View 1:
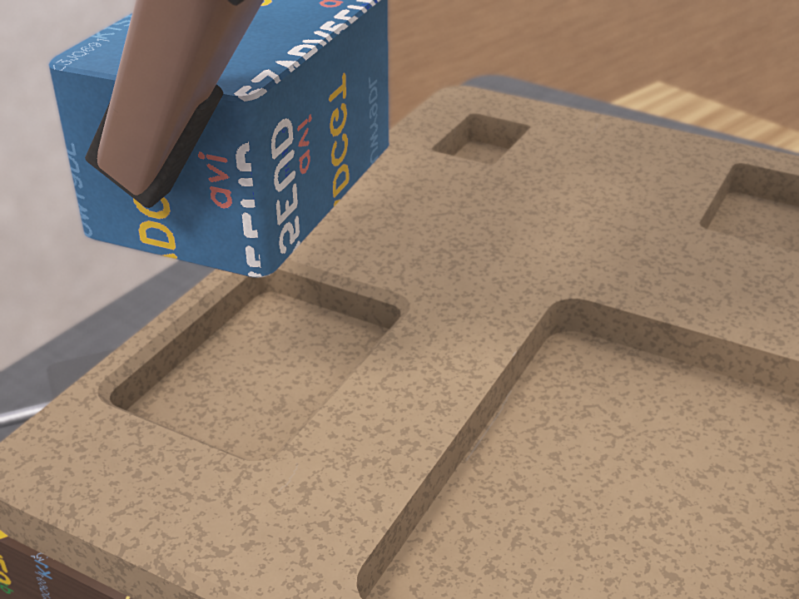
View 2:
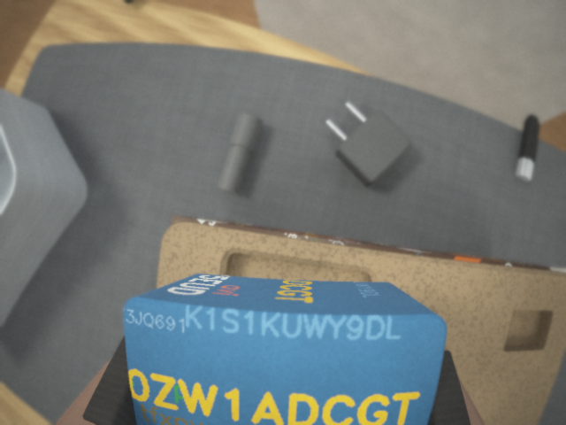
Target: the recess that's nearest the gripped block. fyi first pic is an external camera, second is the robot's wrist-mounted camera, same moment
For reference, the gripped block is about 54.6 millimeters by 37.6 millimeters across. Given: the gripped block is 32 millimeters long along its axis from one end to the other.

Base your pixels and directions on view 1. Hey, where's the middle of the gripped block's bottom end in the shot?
x=247, y=186
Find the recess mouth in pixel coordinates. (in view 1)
x=262, y=344
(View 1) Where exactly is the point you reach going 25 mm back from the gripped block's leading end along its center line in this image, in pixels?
x=235, y=61
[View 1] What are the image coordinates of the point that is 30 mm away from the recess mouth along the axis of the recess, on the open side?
x=250, y=221
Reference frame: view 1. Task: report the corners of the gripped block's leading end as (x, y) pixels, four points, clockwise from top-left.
x=81, y=237, x=233, y=115, x=390, y=143, x=266, y=280
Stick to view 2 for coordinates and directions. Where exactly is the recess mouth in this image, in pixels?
x=292, y=313
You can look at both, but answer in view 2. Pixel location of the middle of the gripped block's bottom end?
x=288, y=348
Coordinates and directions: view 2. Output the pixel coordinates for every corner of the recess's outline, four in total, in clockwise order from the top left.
x=227, y=251, x=374, y=273, x=355, y=368, x=215, y=345
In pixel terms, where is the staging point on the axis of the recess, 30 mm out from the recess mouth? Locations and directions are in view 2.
x=286, y=341
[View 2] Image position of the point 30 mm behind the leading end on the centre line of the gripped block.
x=275, y=410
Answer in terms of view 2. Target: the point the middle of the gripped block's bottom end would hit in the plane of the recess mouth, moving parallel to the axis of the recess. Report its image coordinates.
x=295, y=312
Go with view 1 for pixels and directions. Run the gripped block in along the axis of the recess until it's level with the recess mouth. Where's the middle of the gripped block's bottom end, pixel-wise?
x=262, y=341
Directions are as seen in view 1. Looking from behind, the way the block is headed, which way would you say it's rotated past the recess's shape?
Counterclockwise.
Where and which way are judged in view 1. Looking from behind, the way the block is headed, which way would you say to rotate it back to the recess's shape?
Clockwise.
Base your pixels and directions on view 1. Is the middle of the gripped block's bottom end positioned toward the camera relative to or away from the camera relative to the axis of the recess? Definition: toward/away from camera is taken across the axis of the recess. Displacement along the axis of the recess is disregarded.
away
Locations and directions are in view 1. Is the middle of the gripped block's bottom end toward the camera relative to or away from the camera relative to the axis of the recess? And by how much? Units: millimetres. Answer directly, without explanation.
away, 1.2 mm
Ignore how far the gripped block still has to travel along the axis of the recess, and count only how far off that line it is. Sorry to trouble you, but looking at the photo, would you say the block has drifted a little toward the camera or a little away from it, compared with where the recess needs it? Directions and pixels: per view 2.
toward
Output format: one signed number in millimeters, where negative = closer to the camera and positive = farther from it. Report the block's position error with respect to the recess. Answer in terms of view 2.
-0.6
